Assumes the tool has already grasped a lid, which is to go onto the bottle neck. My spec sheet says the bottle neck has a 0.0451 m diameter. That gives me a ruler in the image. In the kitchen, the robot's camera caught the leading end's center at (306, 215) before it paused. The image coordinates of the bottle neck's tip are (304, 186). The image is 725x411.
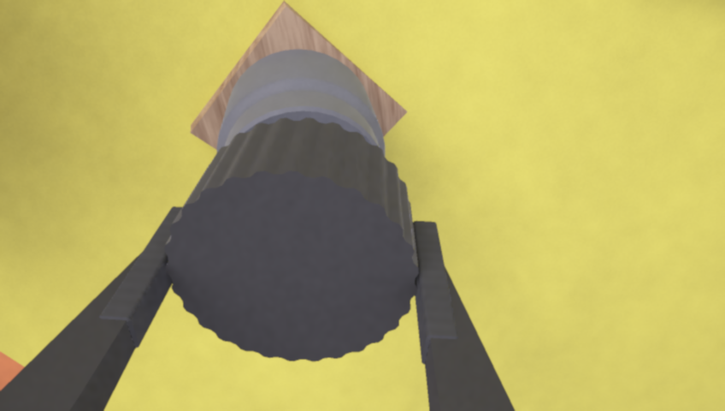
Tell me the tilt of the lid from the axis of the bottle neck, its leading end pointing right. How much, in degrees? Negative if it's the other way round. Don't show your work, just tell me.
9
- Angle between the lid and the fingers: 0°
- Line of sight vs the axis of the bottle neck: 31°
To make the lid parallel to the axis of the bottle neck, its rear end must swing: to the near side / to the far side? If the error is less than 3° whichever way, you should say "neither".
neither
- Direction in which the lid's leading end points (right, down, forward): [0.03, -0.55, 0.83]
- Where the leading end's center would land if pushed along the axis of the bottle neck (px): (304, 186)
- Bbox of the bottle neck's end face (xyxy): [222, 111, 382, 248]
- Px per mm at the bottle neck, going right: 3.7
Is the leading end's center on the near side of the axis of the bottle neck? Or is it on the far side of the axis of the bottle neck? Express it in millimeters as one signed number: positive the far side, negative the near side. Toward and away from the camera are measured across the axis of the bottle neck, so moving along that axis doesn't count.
0.0
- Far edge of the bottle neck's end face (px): (308, 248)
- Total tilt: 9°
